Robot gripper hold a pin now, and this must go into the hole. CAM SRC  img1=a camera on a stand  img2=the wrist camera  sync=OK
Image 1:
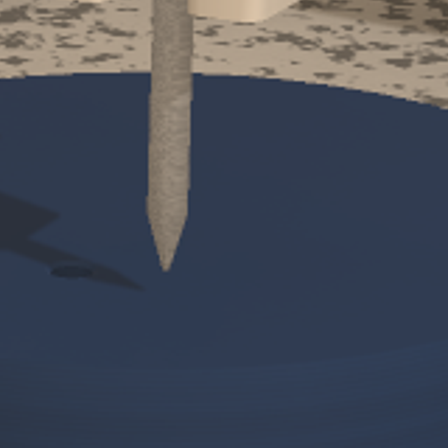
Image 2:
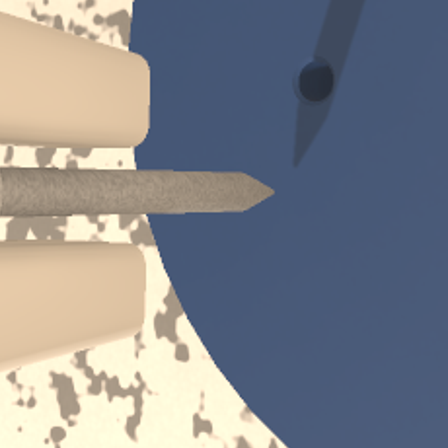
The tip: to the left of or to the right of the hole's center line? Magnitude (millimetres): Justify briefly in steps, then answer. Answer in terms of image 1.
Tip at (165, 269), hole at (71, 269)
Gap along the axis ≈ 2.7 mm
Pushed straight in, it lands at (165, 297)
Its miss has a component of 93.8 px right
Scale that way ≈ 10.89 px/mm
Offset = 93.8 / 10.89 = 8.6 mm
Answer: 8.6 mm right

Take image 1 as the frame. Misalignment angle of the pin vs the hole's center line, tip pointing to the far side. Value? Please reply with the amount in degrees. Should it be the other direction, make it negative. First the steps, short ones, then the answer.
If it were straight, the pin would be seen about 70° from end-on
It's seen about 70° from end-on
Its rear end leans 70 - 70 = 0°
Answer: 0

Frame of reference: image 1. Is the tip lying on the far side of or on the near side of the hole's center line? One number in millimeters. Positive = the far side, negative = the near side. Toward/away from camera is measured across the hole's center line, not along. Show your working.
Image 1: tip at (165, 269), hole at (71, 269)
Image 2: tip at (271, 191), hole at (313, 80)
Let g be the gap along the axis, d the offset away from image 1's camera, and s the offset to the right in image 1
s ≈ 8.6 mm
In image 1 it looks 0.0 mm out along the axis: 0.94 g + 0.34 d - 0.01 s = 0.0
In image 2 it looks 2.0 mm out along the axis: 0.53 g - 0.68 d - 0.51 s = 2.0
Solving: g = 2.7 mm, d = -7.3 mm
Answer: -7.3

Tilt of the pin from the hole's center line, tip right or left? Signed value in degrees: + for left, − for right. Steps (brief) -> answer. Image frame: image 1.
Tip at (165, 269)
20 mm back along its center line: (171, 56)
If it were straight, that would be at (168, 56)
The difference has a component of 3.6 px right
At about 11.32 px/mm, that's 3.6 / 11.32 = 0.3 mm
Its rear end leans asin(0.3 / 20) = 1° that way, so its tip points left
Answer: +1
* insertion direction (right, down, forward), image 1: [0.00, 0.96, 0.28]
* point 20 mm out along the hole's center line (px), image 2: (187, 57)
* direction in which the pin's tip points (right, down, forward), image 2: [0.47, 0.01, 0.88]
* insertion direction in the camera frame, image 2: [0.47, 0.02, 0.88]
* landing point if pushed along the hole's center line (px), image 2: (286, 192)

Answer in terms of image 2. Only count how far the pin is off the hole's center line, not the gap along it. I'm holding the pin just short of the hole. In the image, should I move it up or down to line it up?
up
